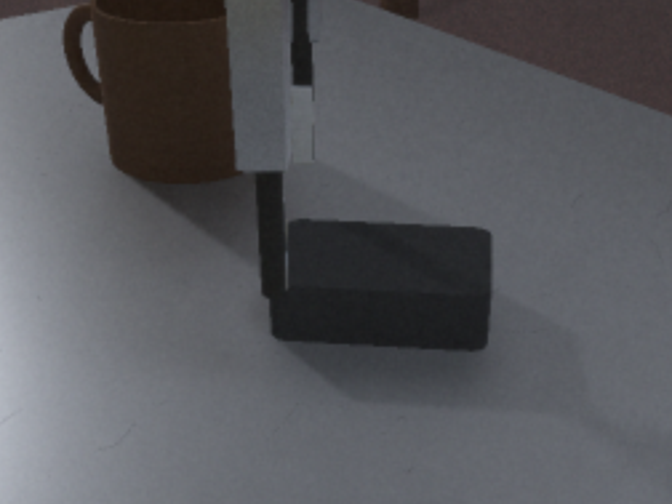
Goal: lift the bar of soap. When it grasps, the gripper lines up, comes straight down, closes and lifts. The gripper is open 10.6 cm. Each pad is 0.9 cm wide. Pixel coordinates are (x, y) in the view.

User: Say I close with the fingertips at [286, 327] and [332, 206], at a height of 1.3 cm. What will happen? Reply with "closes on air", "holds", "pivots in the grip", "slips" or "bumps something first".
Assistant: holds
